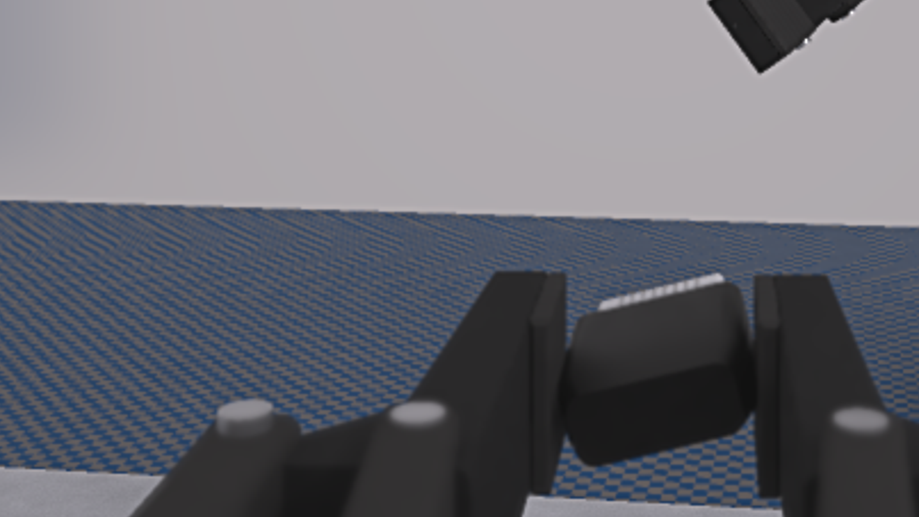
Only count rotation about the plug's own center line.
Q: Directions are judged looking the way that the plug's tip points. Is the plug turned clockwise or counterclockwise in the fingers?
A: counterclockwise

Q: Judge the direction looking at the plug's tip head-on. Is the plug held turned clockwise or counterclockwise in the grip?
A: clockwise

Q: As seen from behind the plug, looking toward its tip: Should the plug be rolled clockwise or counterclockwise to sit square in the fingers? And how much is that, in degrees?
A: clockwise, 14°
